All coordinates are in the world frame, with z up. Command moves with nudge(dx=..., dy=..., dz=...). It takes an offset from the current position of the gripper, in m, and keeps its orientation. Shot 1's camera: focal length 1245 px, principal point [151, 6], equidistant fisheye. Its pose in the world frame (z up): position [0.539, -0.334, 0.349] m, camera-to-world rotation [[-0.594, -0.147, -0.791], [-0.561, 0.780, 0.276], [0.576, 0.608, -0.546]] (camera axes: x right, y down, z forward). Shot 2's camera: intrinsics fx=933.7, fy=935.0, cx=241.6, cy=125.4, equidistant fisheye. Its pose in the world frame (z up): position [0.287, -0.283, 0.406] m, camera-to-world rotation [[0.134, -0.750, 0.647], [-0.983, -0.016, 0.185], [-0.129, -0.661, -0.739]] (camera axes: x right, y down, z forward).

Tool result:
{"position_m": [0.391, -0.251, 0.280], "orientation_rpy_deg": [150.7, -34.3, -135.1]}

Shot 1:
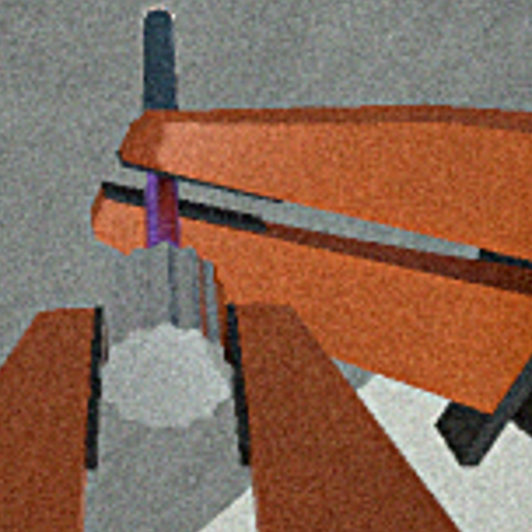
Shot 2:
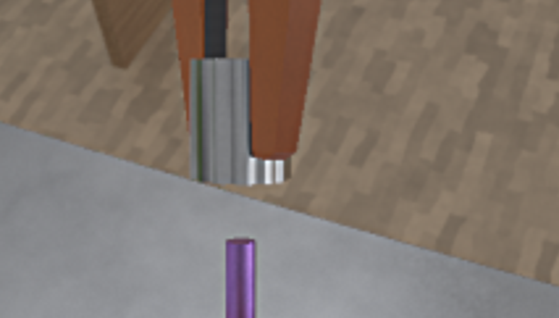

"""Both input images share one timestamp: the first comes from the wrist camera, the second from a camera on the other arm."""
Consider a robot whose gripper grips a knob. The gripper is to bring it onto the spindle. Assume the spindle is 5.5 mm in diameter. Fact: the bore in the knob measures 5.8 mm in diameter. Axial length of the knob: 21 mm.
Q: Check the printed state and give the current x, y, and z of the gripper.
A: [0.391, -0.251, 0.280]
